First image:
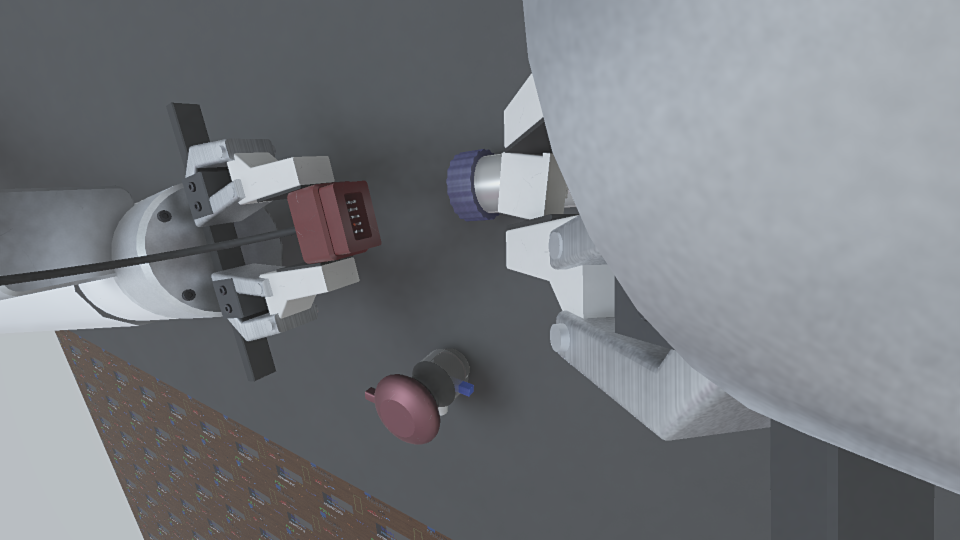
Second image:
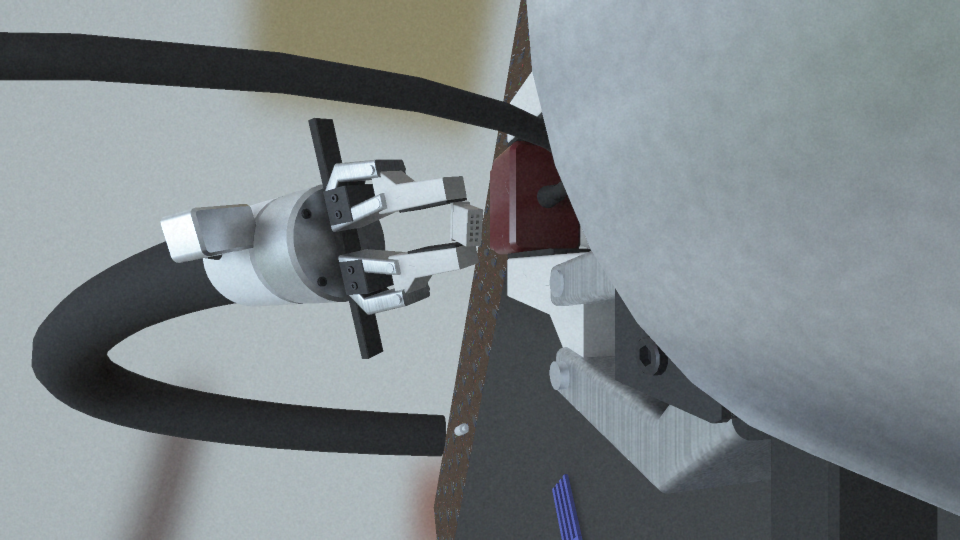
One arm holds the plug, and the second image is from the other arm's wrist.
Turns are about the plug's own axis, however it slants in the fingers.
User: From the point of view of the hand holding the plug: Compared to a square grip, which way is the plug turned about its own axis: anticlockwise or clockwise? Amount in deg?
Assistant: anticlockwise, 7.9°
